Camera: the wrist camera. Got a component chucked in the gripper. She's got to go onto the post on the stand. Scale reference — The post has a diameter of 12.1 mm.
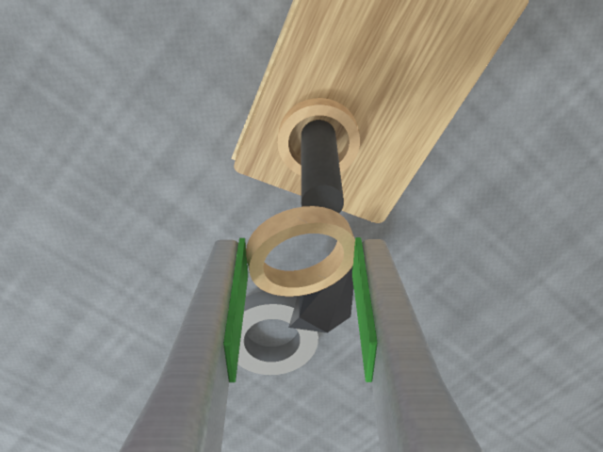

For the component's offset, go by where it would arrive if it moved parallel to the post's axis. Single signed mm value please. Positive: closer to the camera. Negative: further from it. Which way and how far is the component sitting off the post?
-1.3
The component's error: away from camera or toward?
Away from the camera.
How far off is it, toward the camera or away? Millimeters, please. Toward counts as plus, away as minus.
-1.3 mm
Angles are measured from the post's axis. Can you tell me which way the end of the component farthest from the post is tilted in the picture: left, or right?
Right
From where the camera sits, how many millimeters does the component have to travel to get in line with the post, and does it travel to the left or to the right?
6.7 mm, to the right
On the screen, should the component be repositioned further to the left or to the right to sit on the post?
It should be repositioned further to the right.
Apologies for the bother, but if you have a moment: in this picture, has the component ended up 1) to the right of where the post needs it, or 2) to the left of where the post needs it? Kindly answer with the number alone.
2
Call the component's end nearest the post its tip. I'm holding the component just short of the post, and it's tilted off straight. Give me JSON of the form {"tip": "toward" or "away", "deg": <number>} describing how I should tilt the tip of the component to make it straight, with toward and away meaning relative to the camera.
{"tip": "away", "deg": 11}
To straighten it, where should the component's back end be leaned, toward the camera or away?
It should be leaned toward the camera.
